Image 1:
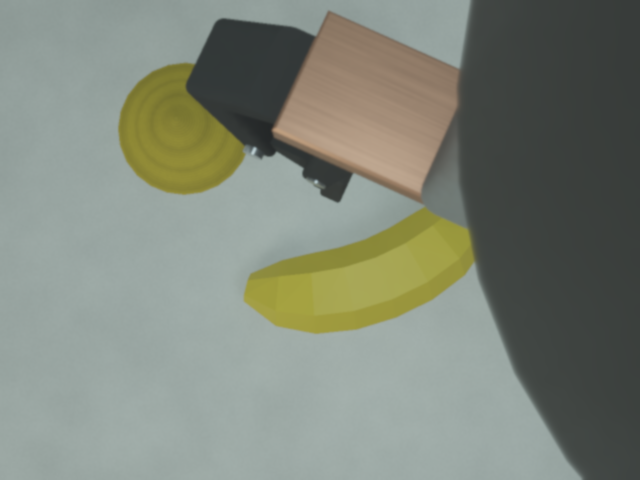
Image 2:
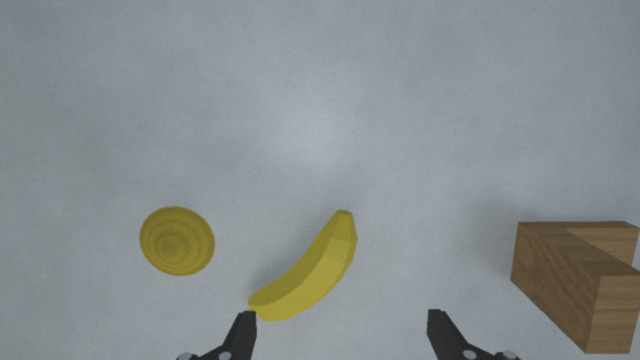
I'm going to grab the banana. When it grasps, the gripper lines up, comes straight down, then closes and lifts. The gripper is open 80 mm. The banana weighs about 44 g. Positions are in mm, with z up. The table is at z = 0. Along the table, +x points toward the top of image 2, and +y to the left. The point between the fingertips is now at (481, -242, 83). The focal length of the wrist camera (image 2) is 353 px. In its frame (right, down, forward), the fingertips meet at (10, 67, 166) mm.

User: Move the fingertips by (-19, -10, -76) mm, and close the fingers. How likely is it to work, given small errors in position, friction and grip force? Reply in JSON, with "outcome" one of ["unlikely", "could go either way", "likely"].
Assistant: {"outcome": "unlikely"}

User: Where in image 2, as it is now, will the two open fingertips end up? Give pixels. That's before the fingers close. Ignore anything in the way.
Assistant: (291, 278) and (406, 277)

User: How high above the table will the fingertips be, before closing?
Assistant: 7 mm

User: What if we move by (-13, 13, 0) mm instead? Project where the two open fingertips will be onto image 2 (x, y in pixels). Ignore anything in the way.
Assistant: (230, 346) and (397, 345)
